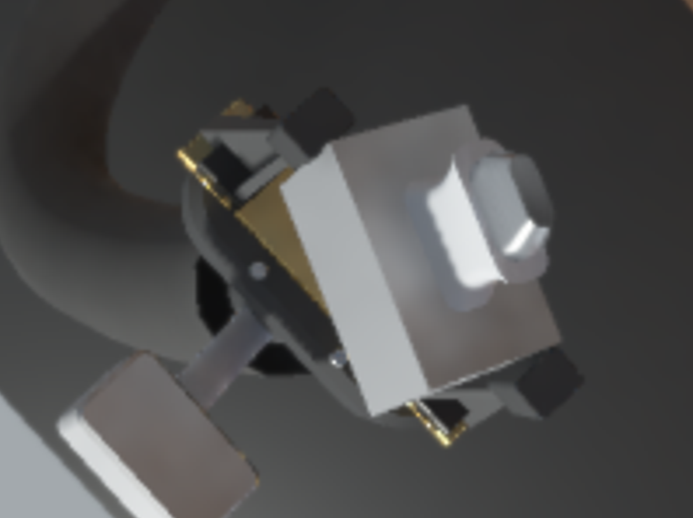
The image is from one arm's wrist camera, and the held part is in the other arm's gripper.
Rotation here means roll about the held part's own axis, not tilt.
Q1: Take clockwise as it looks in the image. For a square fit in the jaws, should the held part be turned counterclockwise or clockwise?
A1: counterclockwise
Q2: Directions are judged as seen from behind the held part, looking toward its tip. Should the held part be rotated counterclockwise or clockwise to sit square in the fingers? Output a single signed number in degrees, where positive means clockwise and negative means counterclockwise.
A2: 24
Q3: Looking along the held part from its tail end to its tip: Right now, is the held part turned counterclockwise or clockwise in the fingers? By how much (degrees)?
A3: counterclockwise, 24°
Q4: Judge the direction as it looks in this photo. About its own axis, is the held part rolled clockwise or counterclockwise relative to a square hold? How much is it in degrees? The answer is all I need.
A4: clockwise, 24°
